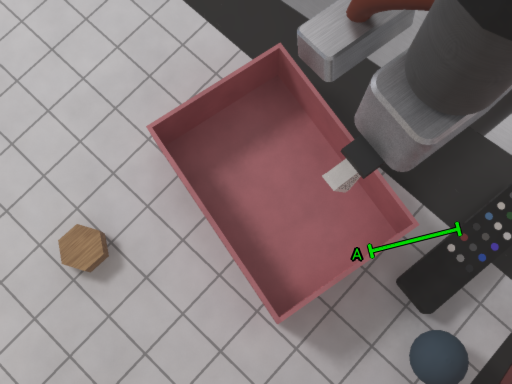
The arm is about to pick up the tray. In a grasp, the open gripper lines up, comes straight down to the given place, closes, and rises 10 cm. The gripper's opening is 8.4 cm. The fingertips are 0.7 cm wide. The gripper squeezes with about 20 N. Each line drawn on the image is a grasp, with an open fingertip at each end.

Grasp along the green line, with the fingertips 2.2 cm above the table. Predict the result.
A finger hits the tray on the way in.
